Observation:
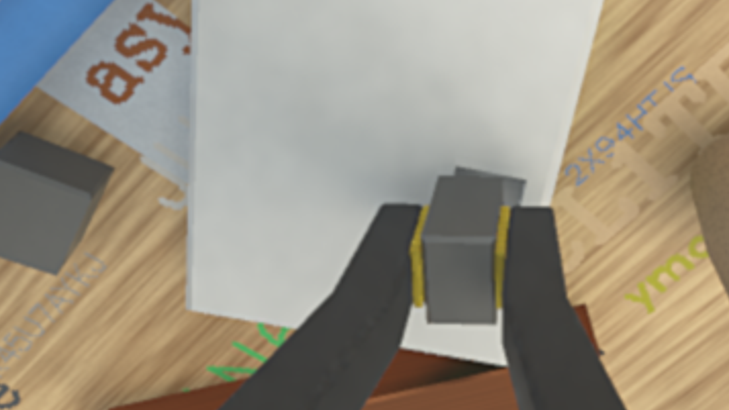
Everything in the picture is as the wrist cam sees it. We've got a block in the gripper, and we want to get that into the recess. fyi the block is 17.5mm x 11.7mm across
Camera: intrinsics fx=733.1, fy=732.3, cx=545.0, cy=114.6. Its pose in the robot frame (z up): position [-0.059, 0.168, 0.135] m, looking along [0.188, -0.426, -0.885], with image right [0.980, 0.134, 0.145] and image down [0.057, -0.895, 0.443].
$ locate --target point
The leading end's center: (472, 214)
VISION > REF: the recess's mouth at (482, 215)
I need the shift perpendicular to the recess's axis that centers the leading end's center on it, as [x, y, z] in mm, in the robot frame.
[1.7, -1.4, 0.3]

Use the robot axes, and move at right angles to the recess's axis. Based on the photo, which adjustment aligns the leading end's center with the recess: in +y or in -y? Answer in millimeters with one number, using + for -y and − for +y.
1.4

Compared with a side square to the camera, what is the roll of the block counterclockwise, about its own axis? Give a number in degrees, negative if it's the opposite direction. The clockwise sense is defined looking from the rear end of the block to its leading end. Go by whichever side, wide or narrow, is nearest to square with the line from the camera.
10

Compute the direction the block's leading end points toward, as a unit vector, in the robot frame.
[0.16, -0.01, -0.99]

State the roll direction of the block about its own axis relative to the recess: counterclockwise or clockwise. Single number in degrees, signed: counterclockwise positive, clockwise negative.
12

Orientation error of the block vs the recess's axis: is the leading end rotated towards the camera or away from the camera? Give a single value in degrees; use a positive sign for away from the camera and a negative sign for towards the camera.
0

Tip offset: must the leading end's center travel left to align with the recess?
No

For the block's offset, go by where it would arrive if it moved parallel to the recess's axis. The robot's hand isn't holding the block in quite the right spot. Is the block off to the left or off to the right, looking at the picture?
It's off to the left.

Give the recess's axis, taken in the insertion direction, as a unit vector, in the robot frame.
[0.16, -0.01, -0.99]

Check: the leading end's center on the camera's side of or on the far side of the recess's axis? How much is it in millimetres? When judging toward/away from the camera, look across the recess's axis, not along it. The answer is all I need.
Camera's side, 1.3 mm

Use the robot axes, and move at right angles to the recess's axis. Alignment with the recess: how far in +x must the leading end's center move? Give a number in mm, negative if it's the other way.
1.7
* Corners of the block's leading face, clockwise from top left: (443, 176), (499, 177), (500, 251), (446, 250)
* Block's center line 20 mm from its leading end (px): (460, 282)
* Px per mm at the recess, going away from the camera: 4.5
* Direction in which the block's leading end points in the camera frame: [0.01, -0.42, 0.91]
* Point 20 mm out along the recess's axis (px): (471, 281)
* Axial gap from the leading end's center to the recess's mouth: 2.2 mm
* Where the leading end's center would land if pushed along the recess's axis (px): (473, 208)
